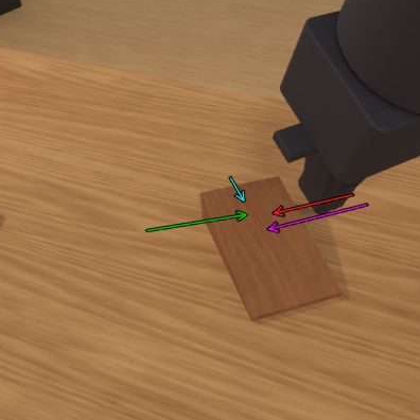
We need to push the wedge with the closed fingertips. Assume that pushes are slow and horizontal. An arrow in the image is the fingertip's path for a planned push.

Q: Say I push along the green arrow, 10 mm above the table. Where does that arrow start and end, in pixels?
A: From (146, 230) to (246, 214)

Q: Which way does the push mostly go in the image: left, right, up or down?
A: right

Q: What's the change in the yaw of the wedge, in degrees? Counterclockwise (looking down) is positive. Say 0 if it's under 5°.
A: -19
